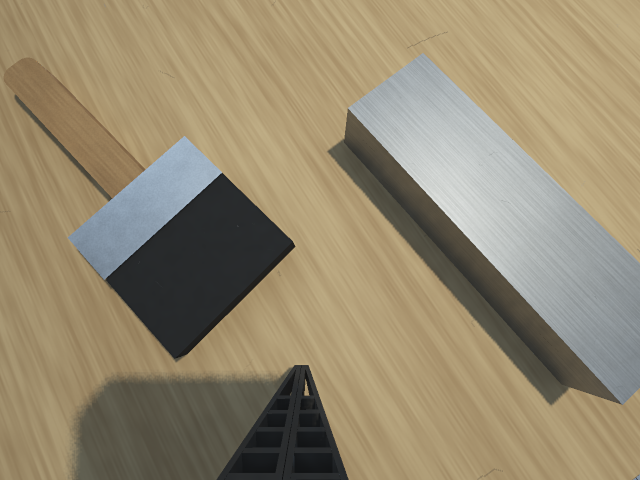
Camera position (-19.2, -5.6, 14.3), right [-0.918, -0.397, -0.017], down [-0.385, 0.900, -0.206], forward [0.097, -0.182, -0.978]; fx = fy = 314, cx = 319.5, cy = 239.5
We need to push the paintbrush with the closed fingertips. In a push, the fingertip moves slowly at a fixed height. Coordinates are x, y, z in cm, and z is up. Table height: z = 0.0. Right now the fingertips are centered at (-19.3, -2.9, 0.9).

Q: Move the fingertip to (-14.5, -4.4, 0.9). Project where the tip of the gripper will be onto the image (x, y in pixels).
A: (214, 286)

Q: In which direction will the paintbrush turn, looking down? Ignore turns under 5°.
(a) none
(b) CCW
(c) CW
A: a

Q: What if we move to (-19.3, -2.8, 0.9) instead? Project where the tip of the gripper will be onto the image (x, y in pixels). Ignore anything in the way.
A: (301, 370)

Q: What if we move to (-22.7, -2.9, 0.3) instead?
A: (379, 402)
